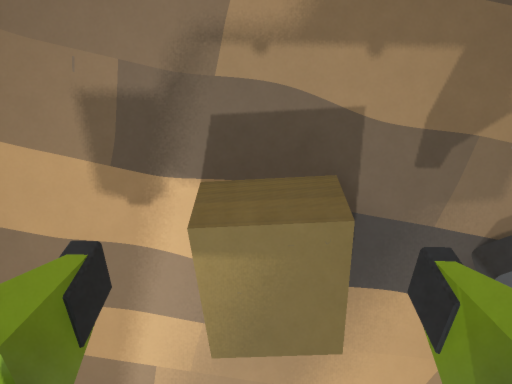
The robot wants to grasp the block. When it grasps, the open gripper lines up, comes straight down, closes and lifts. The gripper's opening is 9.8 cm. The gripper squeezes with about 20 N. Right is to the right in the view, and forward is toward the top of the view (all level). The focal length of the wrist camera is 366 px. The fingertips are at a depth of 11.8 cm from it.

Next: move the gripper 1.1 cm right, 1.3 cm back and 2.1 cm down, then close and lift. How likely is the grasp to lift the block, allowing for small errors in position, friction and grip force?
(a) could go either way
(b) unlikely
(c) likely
c

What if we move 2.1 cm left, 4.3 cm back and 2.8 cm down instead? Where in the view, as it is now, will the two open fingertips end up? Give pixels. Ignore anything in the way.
(103, 296) and (322, 300)

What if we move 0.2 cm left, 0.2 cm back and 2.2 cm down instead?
(124, 229) and (386, 234)

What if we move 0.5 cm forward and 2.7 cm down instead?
(130, 207) and (390, 212)

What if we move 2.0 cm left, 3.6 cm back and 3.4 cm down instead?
(106, 275) and (324, 279)

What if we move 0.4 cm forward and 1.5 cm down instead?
(120, 226) and (399, 231)
